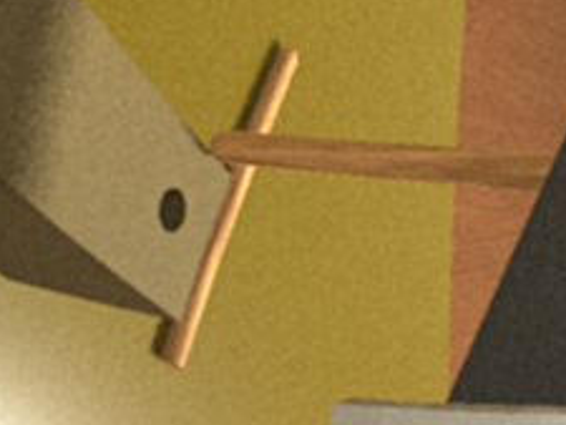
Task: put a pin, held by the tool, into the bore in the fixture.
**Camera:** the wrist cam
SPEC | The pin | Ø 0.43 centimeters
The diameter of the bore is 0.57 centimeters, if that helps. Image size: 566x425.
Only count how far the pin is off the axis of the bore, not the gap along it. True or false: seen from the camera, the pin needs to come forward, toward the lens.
True
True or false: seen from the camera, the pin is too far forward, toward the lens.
False
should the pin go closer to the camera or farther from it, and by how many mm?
closer to the camera, 7.3 mm
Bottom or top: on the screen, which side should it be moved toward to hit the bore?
bottom
